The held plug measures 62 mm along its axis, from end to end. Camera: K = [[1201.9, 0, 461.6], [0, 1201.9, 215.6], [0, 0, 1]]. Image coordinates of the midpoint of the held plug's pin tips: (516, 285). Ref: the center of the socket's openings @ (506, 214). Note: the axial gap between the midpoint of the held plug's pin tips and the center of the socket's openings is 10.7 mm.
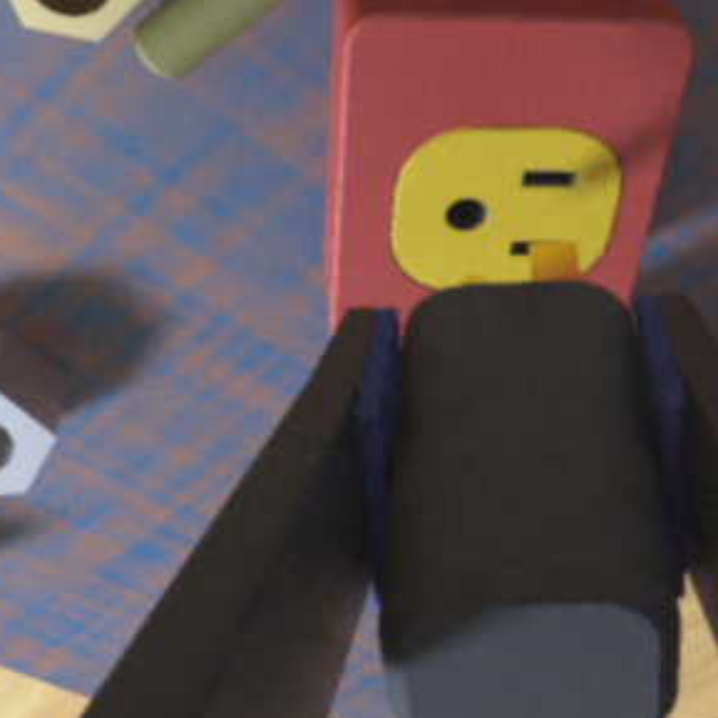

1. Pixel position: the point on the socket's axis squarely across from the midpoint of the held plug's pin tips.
(519, 264)
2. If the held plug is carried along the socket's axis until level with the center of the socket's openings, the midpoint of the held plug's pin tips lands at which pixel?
(504, 235)
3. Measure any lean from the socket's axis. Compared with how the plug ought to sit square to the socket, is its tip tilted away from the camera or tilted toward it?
Away from the camera
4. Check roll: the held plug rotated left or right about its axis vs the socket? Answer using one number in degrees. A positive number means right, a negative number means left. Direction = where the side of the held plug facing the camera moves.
-9.6
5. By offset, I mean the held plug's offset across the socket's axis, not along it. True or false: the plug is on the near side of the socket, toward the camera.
False
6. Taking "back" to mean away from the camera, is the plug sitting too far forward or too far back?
too far back
